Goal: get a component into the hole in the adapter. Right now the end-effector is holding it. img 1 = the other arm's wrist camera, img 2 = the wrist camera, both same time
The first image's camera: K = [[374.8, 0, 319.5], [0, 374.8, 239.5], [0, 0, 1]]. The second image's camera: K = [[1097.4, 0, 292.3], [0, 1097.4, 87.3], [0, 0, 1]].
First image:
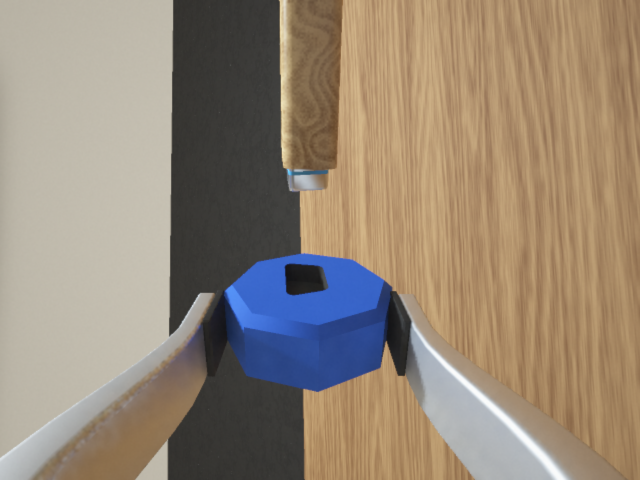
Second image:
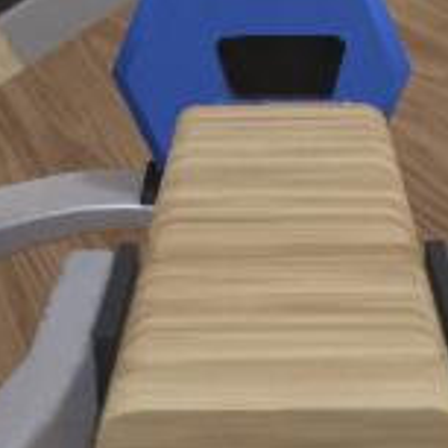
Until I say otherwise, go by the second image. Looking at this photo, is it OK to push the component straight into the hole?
Yes. It's lined up and straight, so guide it straight in.
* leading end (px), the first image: (306, 183)
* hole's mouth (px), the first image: (305, 277)
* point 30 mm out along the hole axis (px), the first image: (306, 168)
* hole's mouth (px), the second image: (280, 71)
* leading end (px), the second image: (281, 133)
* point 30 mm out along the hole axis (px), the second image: (281, 143)
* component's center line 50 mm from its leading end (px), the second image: (282, 342)
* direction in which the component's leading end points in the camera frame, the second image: [-0.01, -0.32, 0.95]
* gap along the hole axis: 26.2 mm
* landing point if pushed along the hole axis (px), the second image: (280, 71)
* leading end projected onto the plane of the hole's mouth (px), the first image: (305, 277)
